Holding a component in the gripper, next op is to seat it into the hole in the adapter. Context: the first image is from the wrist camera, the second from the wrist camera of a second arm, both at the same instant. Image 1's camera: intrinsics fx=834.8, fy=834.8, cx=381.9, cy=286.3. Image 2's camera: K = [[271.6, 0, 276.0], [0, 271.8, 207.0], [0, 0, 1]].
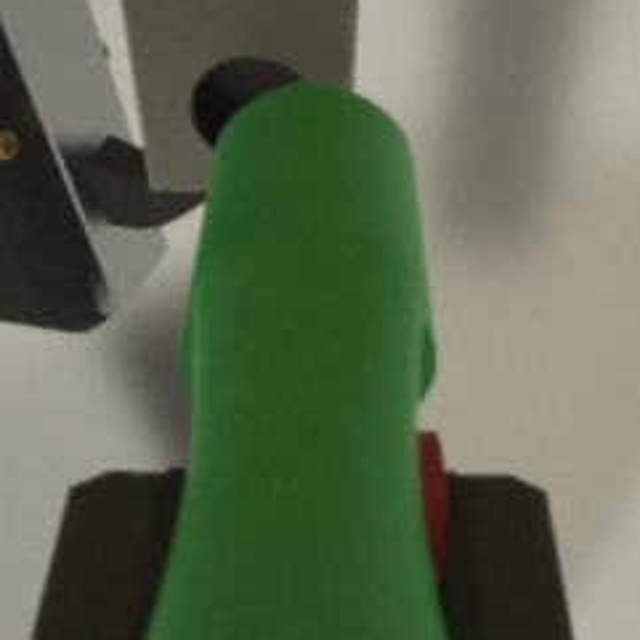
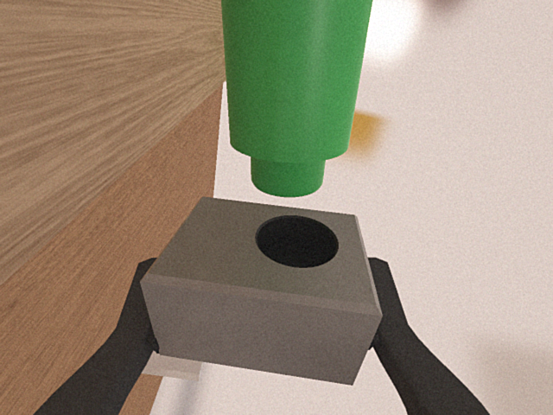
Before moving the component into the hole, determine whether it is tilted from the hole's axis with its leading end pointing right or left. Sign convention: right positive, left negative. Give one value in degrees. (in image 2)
3

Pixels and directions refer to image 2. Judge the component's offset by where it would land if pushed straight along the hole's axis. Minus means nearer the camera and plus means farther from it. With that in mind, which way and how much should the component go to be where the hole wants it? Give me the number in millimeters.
-9.1 mm

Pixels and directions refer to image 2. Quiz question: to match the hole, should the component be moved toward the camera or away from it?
Toward it
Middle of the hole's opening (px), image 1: (255, 114)
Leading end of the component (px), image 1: (316, 132)
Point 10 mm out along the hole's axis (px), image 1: (249, 155)
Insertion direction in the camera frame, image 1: [-0.03, -0.71, 0.70]
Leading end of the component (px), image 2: (286, 181)
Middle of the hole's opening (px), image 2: (296, 238)
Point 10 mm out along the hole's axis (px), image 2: (302, 200)
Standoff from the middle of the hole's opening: 9.5 mm
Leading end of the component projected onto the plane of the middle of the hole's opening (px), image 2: (283, 214)
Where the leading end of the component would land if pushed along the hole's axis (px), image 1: (317, 94)
